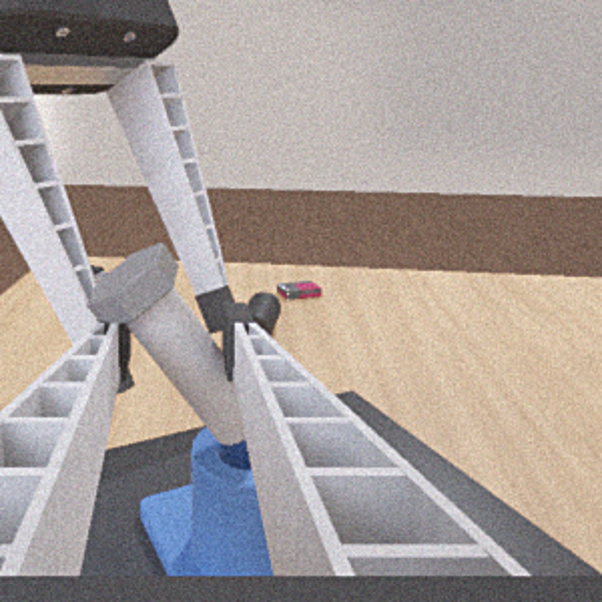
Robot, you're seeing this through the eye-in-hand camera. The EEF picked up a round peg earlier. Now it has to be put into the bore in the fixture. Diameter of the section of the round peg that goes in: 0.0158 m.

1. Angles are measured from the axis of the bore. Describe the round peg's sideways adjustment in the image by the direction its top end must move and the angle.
Right, 34°

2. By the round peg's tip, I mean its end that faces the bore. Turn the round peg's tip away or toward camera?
toward

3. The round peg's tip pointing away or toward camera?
away

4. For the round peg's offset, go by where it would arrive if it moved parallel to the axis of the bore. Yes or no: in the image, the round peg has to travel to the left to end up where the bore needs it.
No

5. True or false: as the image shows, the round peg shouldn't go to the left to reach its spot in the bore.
True

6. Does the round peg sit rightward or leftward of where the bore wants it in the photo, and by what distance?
Leftward, 1.5 mm
